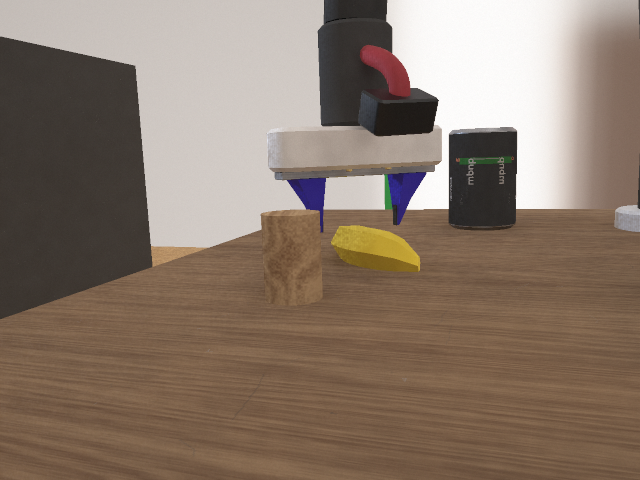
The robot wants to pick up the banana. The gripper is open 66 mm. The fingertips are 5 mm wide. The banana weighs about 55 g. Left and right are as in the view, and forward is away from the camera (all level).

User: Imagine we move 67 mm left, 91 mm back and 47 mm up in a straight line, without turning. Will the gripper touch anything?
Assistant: No
